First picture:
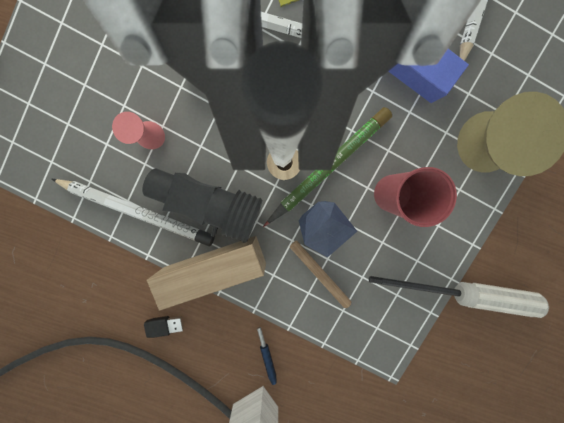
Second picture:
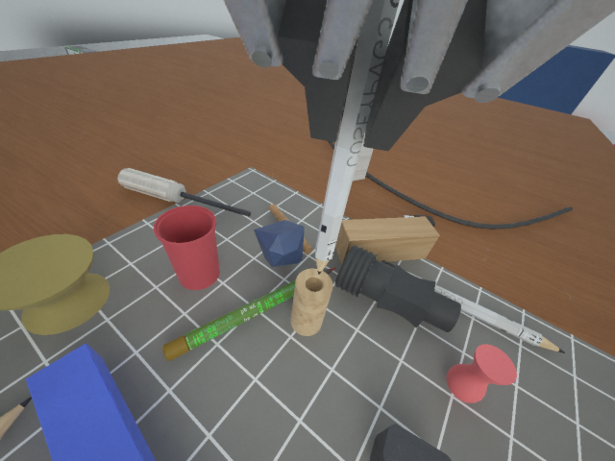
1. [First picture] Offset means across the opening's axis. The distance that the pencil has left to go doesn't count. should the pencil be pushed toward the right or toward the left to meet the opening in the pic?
toward the right
